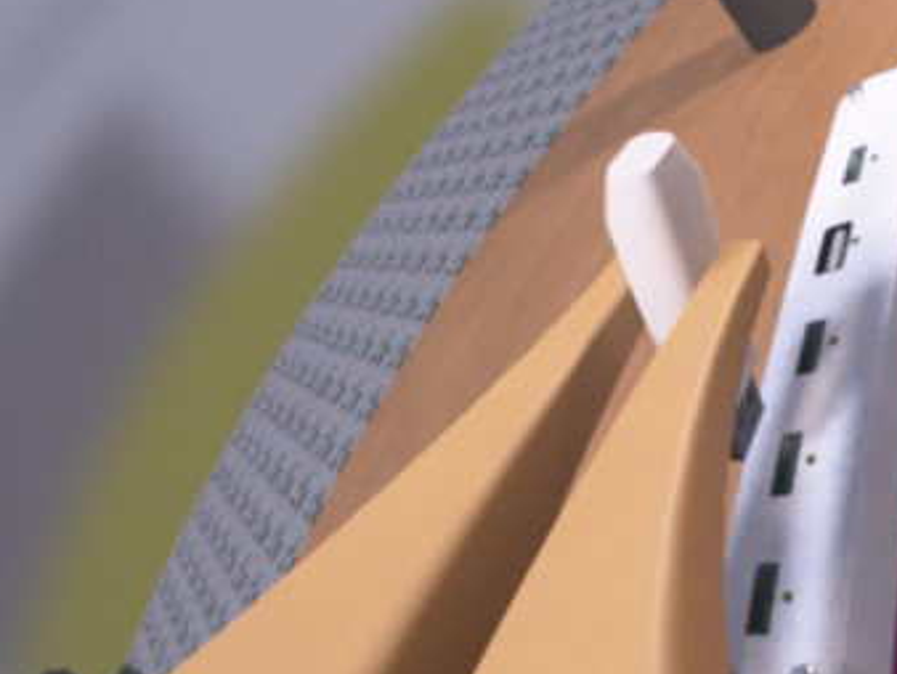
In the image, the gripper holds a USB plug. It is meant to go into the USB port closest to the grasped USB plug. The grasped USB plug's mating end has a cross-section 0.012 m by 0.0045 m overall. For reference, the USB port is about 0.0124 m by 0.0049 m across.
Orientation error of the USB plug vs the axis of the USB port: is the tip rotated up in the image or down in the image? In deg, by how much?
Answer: Down, 20°

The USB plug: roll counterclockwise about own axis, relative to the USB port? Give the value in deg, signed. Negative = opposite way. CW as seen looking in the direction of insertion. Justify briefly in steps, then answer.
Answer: Across its tip, its midline runs from (730, 432) to (755, 434)
Matched to the USB port, that would run from (730, 432) to (755, 434)
So it's rolled about 0°
Final answer: 0

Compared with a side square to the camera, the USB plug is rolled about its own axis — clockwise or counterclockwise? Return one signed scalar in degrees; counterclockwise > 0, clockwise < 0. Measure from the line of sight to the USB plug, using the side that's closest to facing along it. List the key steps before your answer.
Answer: Across its tip, its midline runs from (730, 432) to (755, 434)
Square to the camera, that would run from (730, 438) to (755, 428)
So it's rolled about 35° clockwise
Final answer: -35

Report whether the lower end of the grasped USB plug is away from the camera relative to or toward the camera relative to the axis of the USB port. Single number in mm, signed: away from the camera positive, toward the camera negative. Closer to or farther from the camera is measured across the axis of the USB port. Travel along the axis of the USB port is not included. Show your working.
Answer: Tip at (743, 433), USB port at (786, 463)
Gap along the axis ≈ 11.0 mm
Pushed straight in, it lands at (783, 465)
Its miss has a component of 1.5 px away from the camera
Scale that way ≈ 4.03 px/mm
Offset = 1.5 / 4.03 = 0.4 mm
Final answer: 0.4

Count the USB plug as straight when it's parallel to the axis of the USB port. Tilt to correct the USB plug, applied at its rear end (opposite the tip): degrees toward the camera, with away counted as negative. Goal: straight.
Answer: -9°

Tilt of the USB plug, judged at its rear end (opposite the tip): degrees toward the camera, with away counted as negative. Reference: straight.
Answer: 9°

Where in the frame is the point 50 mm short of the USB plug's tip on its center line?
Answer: (644, 167)

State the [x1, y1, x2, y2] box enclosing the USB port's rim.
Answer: [768, 430, 804, 497]

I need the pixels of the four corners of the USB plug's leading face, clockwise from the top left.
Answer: (741, 405), (766, 407), (745, 463), (719, 460)

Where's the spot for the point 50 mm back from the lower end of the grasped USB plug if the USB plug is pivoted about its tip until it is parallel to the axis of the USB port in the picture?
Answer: (522, 232)

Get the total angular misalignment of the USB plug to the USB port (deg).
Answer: 22°
